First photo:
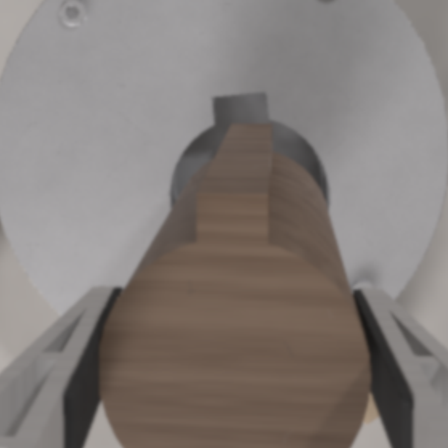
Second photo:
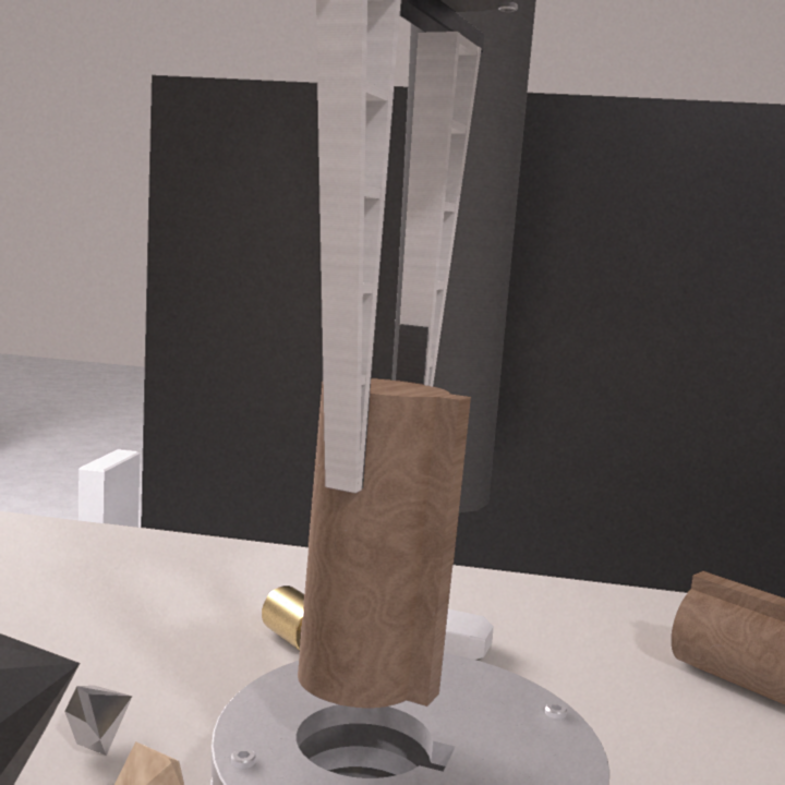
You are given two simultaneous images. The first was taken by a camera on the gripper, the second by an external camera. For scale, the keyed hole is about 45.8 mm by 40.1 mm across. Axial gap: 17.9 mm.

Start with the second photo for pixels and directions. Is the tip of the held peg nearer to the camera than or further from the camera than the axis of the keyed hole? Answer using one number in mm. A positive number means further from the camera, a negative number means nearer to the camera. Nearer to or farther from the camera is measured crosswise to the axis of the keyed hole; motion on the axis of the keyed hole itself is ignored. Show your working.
Tip at (358, 678), keyed hole at (364, 737)
Gap along the axis ≈ 17.9 mm
Pushed straight in, it lands at (354, 735)
Its miss has a component of 1.9 px further from the camera
Scale that way ≈ 1.86 px/mm
Offset = 1.9 / 1.86 = 1.0 mm
Answer: 1.0

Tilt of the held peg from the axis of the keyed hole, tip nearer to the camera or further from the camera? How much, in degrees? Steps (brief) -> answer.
Tip at (358, 678)
50 mm back along its center line: (374, 511)
If it were straight, that would be at (369, 513)
The difference has a component of 2.2 px further from the camera
At about 1.06 px/mm, that's 2.2 / 1.06 = 2.1 mm
Its tail end leans asin(2.1 / 50) = 2° that way, so its tip points nearer to the camera
Answer: Nearer, 2°

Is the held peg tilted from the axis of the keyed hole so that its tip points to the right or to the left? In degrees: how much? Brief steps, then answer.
Tip at (358, 678)
50 mm back along its center line: (374, 511)
If it were straight, that would be at (369, 513)
The difference has a component of 4.3 px to the right
At about 3.54 px/mm, that's 4.3 / 3.54 = 1.2 mm
Its tail end leans asin(1.2 / 50) = 1° that way, so its tip points to the left
Answer: Left, 1°

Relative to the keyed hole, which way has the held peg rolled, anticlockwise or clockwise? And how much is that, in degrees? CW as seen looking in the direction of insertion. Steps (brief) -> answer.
Across its tip, its midline runs from (297, 660) to (424, 697)
Matched to the keyed hole, that would run from (294, 663) to (426, 694)
So it's rolled about 6° clockwise
Answer: Clockwise, 6°
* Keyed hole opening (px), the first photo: (249, 196)
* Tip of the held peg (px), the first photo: (251, 225)
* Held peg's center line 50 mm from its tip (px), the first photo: (243, 291)
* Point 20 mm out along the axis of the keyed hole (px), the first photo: (251, 214)
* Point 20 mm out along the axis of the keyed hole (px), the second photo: (369, 674)
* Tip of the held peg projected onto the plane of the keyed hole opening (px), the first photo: (250, 209)
